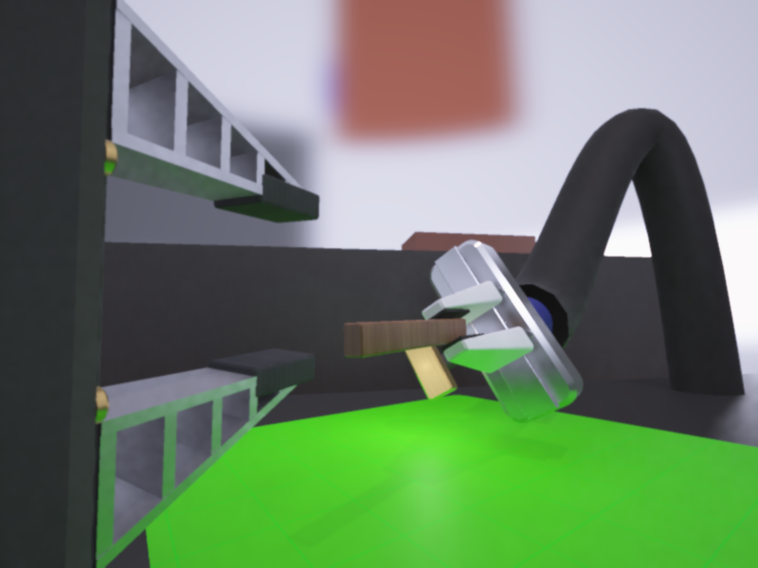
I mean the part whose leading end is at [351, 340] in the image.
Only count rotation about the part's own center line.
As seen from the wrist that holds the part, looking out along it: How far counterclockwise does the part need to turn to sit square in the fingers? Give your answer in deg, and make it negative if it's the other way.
-29
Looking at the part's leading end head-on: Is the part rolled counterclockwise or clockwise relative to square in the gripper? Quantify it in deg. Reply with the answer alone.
Clockwise, 29 deg
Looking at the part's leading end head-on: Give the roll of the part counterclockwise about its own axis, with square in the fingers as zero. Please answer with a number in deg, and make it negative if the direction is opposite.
-29
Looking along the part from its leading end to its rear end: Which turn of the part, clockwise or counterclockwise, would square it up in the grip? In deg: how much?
Counterclockwise, 29 deg
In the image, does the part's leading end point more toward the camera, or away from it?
Toward
